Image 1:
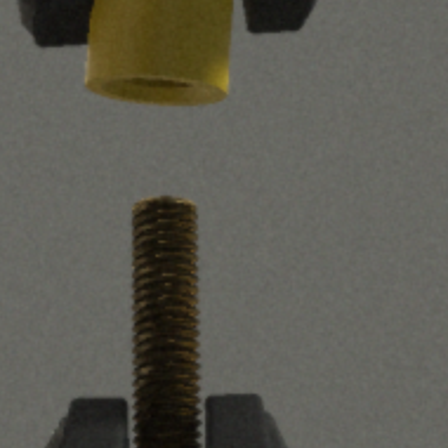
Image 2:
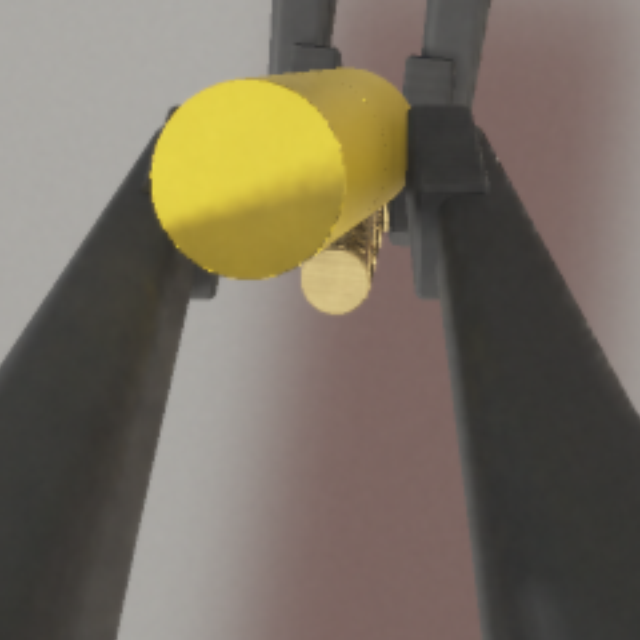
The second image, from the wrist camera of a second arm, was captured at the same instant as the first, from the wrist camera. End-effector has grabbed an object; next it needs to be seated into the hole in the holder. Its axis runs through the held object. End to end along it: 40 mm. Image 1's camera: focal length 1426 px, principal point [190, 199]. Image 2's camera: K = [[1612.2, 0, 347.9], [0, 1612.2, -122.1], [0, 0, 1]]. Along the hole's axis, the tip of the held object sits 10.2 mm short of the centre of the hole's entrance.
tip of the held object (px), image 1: [164, 206]
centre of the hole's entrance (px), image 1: [156, 90]
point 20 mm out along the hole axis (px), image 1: [142, 277]
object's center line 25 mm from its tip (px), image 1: [166, 418]
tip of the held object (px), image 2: [334, 281]
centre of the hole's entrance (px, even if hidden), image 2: [346, 140]
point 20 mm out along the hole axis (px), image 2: [374, 130]
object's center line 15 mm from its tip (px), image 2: [347, 237]
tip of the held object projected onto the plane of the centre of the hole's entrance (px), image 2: [318, 296]
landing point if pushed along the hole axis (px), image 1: [170, 121]
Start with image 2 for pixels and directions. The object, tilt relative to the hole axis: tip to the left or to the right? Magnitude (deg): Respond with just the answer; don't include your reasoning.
right, 4°
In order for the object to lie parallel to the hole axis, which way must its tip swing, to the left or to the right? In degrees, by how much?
left, 4°
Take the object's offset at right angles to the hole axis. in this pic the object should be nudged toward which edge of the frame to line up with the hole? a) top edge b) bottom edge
a
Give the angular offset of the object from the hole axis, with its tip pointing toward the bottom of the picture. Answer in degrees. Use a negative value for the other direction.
12
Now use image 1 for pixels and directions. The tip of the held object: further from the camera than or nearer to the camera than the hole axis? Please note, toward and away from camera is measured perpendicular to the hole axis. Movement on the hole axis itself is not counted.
further
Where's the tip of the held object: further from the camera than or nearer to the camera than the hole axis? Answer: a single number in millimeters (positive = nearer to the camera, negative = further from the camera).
-16.3
